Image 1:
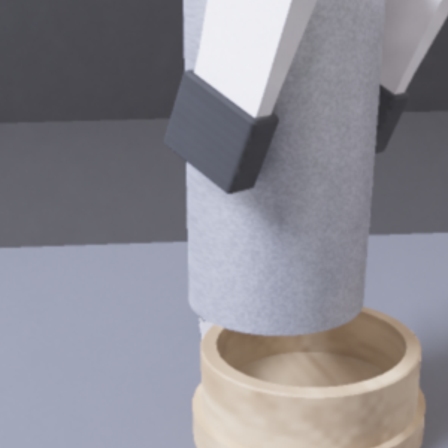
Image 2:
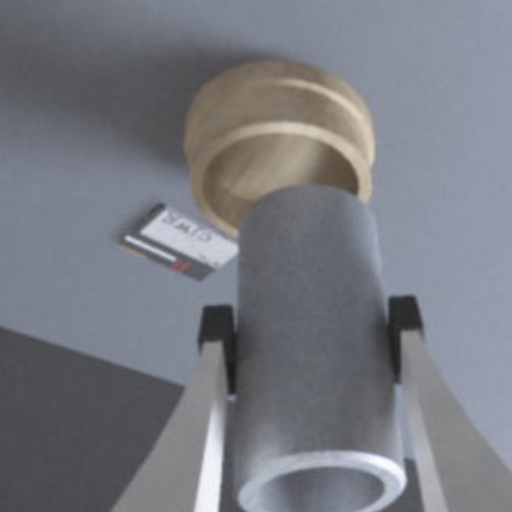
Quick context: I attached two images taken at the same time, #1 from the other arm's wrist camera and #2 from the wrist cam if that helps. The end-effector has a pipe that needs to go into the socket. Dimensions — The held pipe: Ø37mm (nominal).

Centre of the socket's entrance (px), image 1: [312, 341]
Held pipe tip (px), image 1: [277, 297]
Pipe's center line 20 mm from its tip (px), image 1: [280, 207]
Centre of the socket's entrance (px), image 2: [282, 190]
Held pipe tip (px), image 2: [308, 232]
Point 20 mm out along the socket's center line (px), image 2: [283, 246]
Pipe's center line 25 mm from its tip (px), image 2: [311, 306]
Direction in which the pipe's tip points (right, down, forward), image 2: [-0.12, -0.80, 0.59]
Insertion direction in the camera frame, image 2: [-0.11, -0.81, 0.57]
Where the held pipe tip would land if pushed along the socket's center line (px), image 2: [306, 201]
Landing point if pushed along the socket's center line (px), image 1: [277, 345]
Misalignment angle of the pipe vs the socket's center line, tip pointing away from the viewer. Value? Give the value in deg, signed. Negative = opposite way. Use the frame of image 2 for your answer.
1.2
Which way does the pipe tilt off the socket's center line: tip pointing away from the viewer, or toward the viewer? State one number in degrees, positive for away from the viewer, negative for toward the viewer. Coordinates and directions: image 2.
1.2
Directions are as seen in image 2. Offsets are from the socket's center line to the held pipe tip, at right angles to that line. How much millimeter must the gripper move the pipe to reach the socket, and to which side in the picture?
7 mm to the left
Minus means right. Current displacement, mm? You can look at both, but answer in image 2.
-7 mm
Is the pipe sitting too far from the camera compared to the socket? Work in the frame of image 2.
Yes
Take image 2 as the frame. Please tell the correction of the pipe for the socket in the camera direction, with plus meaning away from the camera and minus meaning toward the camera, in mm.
-5 mm
